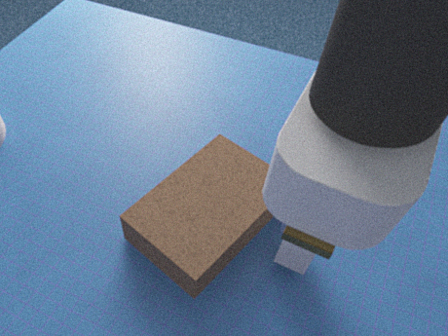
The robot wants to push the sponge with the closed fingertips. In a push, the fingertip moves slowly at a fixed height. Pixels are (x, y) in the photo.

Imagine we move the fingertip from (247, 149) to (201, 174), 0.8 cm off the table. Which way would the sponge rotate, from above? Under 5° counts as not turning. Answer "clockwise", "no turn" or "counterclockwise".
counterclockwise
